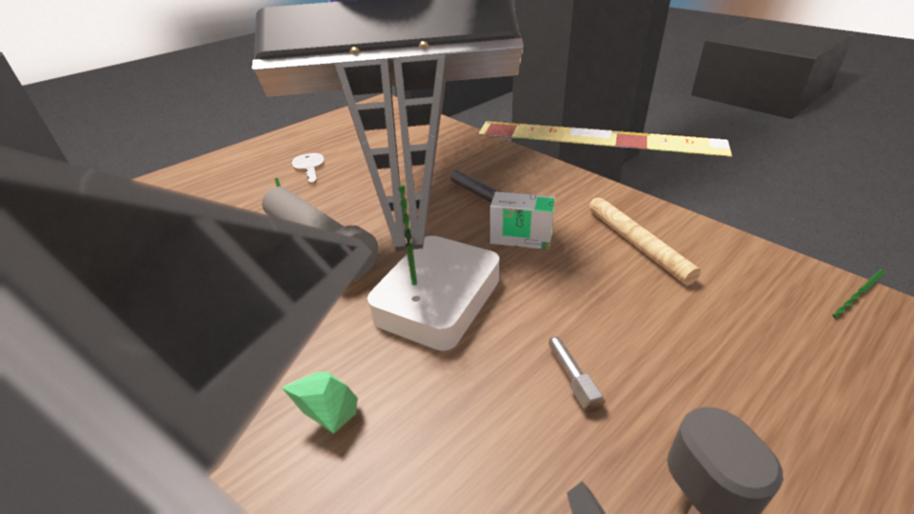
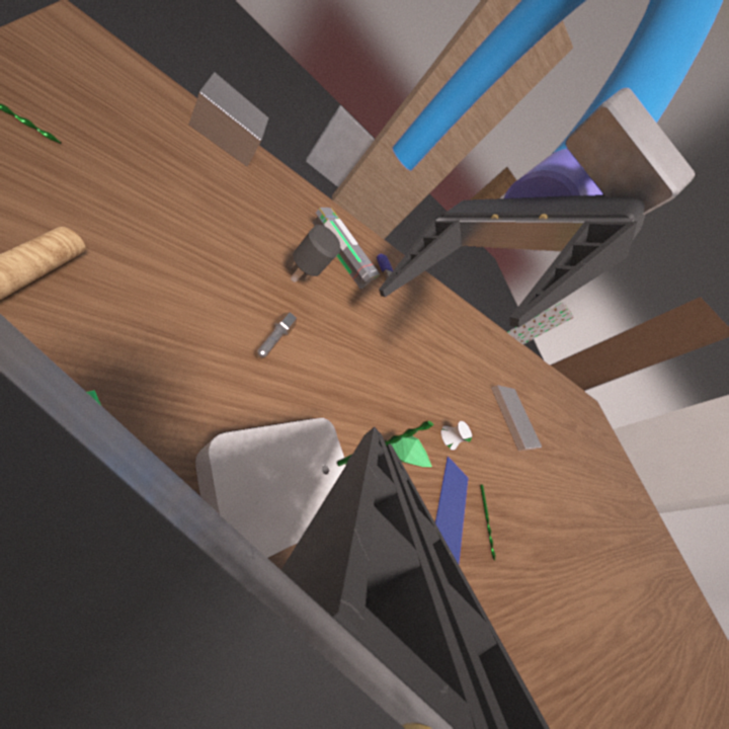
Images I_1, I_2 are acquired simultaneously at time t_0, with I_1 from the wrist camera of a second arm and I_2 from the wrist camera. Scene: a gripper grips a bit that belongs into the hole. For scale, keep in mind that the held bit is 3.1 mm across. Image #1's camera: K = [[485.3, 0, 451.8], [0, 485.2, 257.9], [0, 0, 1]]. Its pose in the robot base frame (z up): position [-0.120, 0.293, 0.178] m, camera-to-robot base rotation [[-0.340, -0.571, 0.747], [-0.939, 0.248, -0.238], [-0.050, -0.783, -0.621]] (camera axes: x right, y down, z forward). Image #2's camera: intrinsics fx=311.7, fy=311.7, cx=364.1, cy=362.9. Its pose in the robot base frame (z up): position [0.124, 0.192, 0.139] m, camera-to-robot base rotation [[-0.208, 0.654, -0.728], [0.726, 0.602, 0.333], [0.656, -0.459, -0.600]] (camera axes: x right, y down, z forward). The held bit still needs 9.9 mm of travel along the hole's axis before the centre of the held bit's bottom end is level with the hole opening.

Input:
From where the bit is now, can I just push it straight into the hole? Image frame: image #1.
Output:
Yes. It's lined up and straight, so guide it straight in.
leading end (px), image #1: (414, 283)
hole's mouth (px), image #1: (415, 298)
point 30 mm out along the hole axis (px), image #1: (409, 250)
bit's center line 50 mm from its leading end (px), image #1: (402, 193)
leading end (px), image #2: (338, 463)
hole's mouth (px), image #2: (325, 469)
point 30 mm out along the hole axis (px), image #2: (367, 451)
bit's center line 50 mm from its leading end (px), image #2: (423, 426)
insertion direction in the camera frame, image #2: [-0.66, 0.46, 0.60]
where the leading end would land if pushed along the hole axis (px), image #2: (325, 469)
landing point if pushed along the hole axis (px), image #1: (416, 299)
